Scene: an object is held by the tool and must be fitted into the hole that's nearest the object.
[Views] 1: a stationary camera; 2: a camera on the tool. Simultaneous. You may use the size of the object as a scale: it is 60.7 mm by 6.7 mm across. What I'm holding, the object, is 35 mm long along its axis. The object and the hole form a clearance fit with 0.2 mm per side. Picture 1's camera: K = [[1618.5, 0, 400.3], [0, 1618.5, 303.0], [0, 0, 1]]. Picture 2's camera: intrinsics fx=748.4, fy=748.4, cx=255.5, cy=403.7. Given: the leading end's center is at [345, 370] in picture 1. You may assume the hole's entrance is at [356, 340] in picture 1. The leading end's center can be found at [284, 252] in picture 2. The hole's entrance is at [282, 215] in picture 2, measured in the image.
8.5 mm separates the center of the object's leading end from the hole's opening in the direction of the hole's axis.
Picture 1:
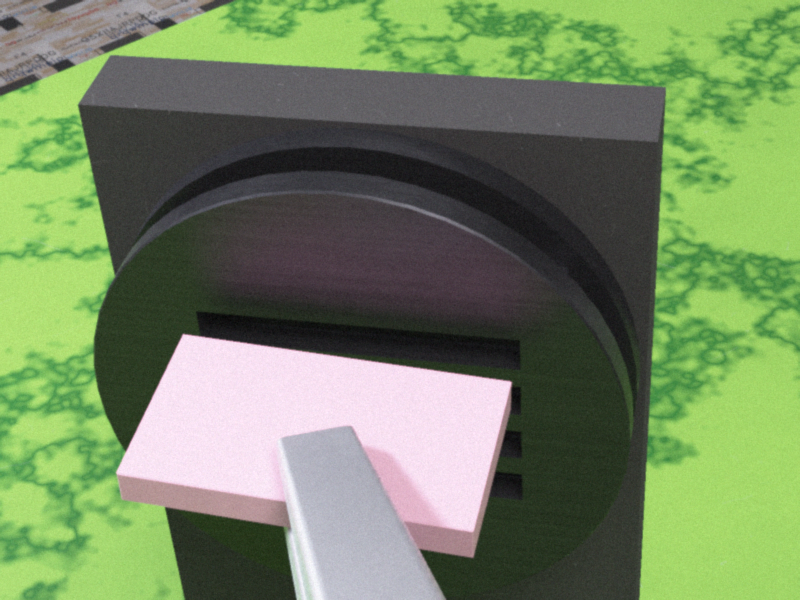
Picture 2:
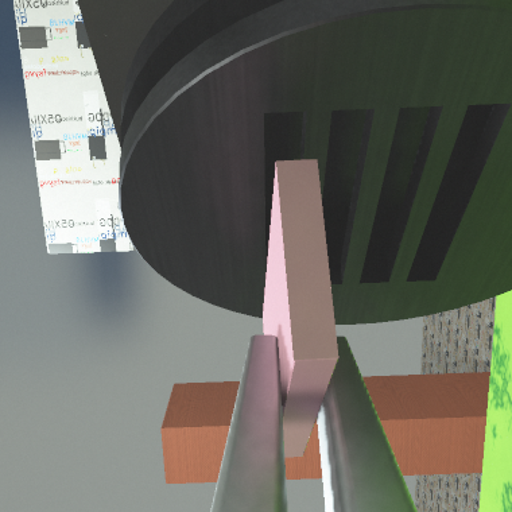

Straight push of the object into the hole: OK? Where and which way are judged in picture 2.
No. Roll the object 3 degrees anticlockwise, as seen from its back end. Then guide it straight in.

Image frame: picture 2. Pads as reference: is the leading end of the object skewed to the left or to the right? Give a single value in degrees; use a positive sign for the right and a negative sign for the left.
-4

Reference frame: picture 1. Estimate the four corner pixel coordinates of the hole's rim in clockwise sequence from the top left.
[195, 311], [520, 340], [520, 370], [201, 340]

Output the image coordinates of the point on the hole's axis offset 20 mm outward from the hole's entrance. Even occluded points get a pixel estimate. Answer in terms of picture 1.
[330, 413]

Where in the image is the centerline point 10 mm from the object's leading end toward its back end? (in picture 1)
[331, 409]

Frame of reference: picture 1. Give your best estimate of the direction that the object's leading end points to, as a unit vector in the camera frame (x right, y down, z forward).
[0.22, -0.65, 0.72]

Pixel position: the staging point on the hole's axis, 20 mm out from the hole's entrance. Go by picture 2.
[287, 303]

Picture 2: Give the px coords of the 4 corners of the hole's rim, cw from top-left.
[263, 113], [306, 111], [295, 285], [266, 286]

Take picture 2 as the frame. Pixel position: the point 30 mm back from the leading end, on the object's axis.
[297, 393]

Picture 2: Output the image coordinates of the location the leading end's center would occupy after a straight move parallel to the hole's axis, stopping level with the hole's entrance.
[282, 215]

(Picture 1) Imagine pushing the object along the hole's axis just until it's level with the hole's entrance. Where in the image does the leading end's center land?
[356, 340]
